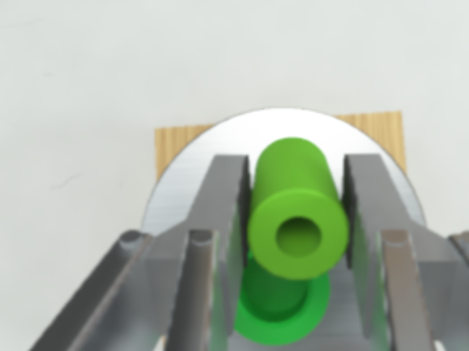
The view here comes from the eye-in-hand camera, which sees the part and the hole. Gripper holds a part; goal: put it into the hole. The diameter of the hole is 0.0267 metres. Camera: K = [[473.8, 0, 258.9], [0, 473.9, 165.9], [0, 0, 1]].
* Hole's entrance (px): (272, 286)
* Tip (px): (291, 171)
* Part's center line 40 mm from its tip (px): (296, 221)
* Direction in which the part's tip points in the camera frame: [0.03, -0.34, 0.94]
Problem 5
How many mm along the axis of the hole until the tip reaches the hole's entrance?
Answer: Unclear when looking along the axis: about 1 to 20 mm. A look from the side would settle it.
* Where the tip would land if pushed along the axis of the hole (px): (292, 173)
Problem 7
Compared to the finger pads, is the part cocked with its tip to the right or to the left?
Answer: Left
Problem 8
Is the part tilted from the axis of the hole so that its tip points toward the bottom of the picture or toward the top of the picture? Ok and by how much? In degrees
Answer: Up, 24.3 degrees
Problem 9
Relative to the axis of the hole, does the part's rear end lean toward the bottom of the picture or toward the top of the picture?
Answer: Down
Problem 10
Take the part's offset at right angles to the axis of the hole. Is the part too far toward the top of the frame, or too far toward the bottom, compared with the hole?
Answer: Too far toward the top
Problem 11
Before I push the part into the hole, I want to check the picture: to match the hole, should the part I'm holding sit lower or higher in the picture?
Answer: lower
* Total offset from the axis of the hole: 42.6 mm
